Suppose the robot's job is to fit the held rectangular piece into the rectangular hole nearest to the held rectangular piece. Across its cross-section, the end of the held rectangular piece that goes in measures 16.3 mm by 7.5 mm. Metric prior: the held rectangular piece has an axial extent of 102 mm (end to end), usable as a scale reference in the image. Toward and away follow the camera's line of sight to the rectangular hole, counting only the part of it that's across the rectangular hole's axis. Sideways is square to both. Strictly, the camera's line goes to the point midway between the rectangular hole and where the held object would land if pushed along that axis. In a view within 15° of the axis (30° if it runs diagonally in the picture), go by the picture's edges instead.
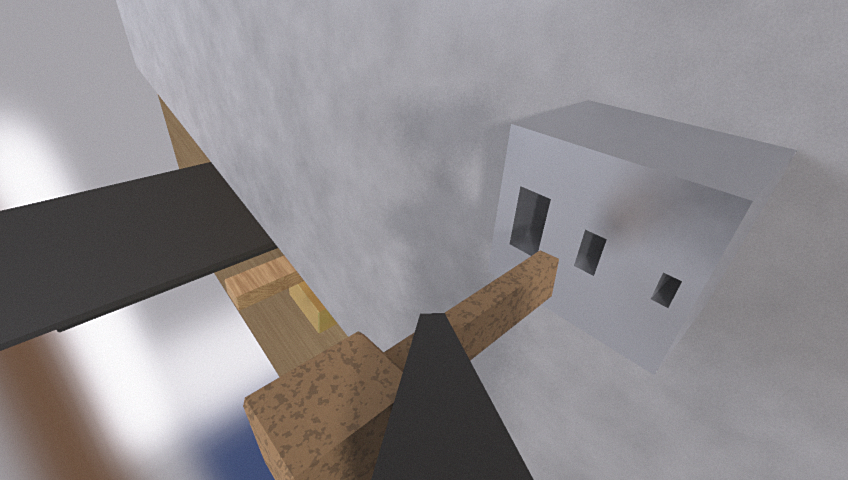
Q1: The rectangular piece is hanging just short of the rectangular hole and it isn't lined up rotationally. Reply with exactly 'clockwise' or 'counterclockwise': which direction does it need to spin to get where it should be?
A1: clockwise
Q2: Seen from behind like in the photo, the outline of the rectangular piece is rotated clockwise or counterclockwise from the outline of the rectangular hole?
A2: counterclockwise
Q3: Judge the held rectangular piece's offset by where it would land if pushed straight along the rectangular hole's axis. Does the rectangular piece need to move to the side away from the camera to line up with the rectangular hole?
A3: No
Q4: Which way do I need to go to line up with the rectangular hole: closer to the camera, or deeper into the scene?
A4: Closer to the camera.
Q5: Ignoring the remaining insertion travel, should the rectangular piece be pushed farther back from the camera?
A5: No.
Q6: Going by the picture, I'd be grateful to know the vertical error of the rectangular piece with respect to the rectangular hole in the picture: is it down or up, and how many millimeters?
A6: Up, 3.4 mm
